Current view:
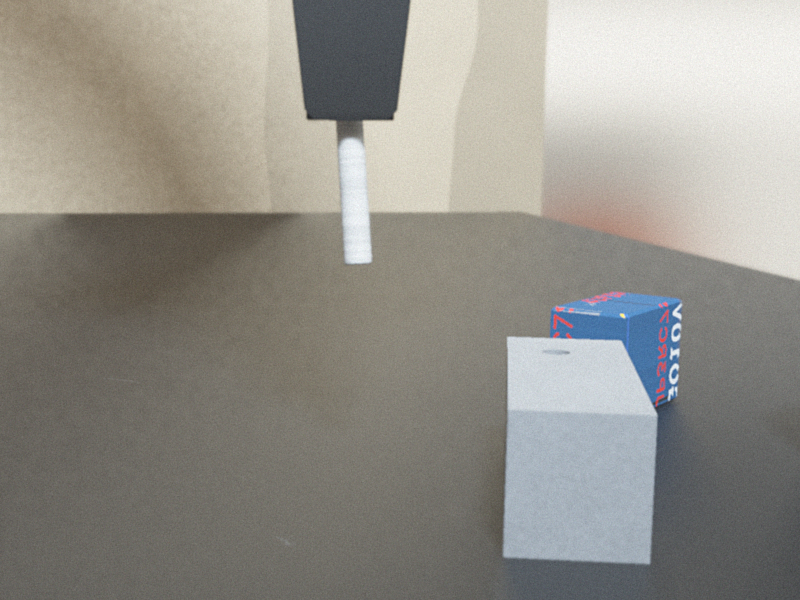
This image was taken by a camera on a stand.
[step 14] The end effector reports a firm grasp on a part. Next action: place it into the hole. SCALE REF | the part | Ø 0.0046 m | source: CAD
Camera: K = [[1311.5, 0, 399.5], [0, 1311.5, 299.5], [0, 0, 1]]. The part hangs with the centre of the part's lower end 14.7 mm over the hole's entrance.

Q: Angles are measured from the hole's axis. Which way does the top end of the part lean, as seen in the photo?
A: Left

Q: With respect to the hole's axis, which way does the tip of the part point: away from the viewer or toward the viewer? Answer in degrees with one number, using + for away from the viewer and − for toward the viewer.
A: -6

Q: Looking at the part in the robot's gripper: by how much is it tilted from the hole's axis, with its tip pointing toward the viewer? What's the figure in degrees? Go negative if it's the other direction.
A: +6

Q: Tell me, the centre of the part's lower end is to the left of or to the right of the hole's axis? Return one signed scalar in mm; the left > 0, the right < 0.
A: +34

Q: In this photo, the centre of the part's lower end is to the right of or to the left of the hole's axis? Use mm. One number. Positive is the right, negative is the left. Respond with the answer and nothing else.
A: -34

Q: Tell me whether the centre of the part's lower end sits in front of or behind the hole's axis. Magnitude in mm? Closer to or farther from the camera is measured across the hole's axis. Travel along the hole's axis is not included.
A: 4 mm in front

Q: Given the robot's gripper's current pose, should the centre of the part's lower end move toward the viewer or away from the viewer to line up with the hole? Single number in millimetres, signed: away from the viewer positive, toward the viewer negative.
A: +4
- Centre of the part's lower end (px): [358, 264]
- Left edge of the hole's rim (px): [542, 351]
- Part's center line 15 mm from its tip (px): [352, 174]
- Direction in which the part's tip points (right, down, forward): [0.06, 1.00, 0.05]
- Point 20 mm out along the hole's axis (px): [560, 235]
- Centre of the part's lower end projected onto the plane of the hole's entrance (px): [356, 350]
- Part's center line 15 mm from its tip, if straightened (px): [359, 174]
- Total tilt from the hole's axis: 8°
